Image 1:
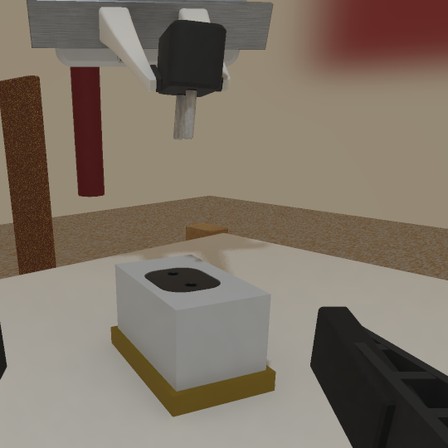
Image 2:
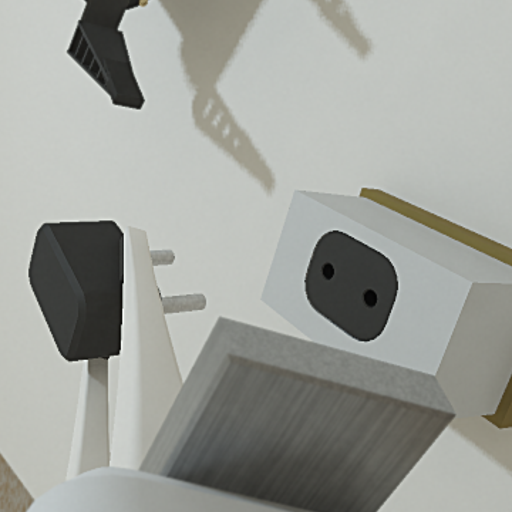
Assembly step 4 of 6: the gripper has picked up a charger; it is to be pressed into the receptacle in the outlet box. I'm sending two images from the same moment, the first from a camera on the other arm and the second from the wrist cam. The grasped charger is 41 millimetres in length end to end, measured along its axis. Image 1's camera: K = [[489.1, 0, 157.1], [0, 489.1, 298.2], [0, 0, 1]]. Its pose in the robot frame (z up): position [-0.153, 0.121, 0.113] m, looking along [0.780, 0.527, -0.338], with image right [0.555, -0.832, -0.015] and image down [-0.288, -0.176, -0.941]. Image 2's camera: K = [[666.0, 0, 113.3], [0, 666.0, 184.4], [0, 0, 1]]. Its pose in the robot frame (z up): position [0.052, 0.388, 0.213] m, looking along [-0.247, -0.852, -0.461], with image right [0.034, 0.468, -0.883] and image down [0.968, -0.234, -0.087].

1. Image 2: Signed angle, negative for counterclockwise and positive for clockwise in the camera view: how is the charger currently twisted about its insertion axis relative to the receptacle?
14°
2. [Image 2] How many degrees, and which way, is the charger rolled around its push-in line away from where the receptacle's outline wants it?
14° clockwise.
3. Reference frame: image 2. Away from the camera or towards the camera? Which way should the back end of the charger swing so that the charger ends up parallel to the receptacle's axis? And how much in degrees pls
2° towards
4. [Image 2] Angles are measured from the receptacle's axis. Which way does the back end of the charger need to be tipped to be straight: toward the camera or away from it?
The back end needs to be tipped toward the camera.
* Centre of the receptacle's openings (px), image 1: (181, 278)
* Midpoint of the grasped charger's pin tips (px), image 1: (182, 139)
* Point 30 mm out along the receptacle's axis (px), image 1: (181, 214)
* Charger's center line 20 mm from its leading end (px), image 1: (186, 87)
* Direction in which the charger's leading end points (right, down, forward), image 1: [-0.07, 0.96, 0.29]
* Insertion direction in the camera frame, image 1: [0.01, 0.94, 0.34]
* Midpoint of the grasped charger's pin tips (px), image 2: (186, 278)
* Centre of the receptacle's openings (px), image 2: (347, 284)
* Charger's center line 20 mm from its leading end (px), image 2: (123, 283)
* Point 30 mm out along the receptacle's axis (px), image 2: (275, 282)
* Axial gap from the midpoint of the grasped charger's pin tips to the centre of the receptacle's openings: 62 mm
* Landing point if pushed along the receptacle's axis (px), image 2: (345, 282)
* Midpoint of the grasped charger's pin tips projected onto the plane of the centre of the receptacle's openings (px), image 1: (182, 279)
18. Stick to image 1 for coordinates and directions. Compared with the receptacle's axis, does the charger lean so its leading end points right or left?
Left
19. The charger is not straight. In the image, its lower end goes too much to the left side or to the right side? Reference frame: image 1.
left
